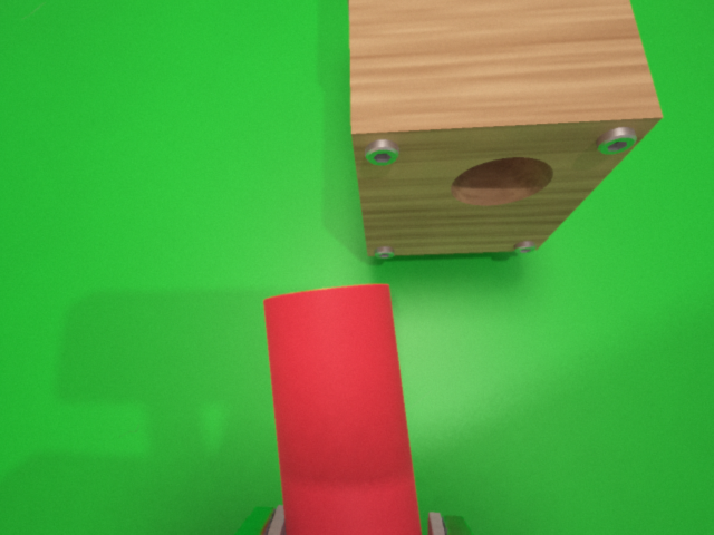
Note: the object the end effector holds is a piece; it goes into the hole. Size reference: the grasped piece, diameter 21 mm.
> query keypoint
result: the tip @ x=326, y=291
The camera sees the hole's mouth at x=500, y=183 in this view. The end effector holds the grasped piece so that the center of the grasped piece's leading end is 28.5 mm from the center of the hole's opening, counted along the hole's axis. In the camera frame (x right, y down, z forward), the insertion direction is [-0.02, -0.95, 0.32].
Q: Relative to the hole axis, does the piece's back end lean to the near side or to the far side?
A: Far side

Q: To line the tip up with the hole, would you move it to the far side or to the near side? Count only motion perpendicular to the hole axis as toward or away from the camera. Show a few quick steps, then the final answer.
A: Tip at x=326, y=291, hole at x=500, y=183
Gap along the axis ≈ 28.5 mm
Pushed straight in, it lands at x=327, y=144
Its miss has a component of 56.9 px to the near side
Scale that way ≈ 2.5 px/mm
Offset = 56.9 / 2.5 = 22.8 mm
So: Far side

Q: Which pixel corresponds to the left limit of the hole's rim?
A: x=450, y=188

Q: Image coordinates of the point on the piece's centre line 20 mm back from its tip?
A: x=340, y=413

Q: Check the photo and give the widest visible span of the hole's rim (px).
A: 104

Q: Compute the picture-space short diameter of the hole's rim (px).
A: 45

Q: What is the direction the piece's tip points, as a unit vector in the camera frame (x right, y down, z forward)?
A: [-0.12, -0.99, 0.11]

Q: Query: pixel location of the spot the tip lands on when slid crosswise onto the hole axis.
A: x=517, y=308
